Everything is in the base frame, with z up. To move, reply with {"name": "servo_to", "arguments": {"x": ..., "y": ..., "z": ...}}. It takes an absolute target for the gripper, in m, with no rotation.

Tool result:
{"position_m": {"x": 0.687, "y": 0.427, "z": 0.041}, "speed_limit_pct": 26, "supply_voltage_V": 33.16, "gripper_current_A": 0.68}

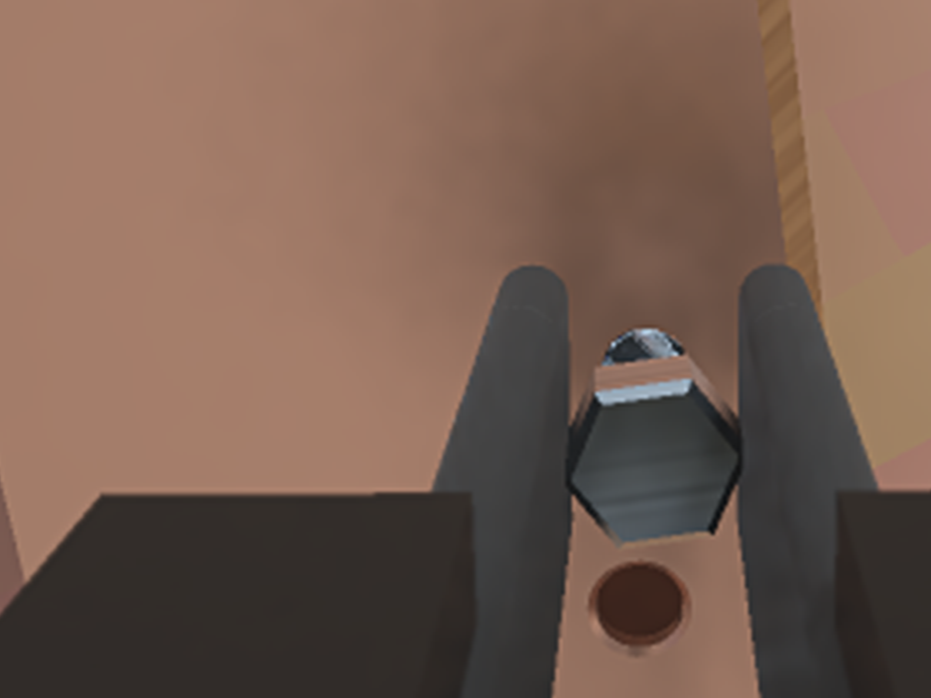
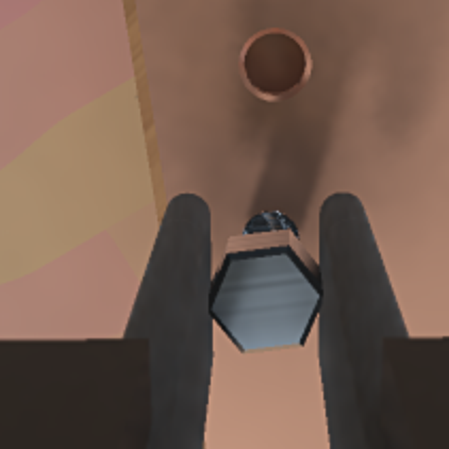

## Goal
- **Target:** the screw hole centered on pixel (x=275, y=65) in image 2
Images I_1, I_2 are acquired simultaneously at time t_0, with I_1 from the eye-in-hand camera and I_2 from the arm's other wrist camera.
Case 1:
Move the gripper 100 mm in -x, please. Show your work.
Now at {"x": 0.687, "y": 0.427, "z": 0.041}
Move by {"x": -0.100, "y": 0.000, "z": 0.000}
x: 0.687 - 0.100 = 0.587
y: 0.427 + 0.000 = 0.427
z: 0.041 + 0.000 = 0.041
Final answer: {"name": "servo_to", "arguments": {"x": 0.587, "y": 0.427, "z": 0.041}}
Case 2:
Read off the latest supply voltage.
33.16 V
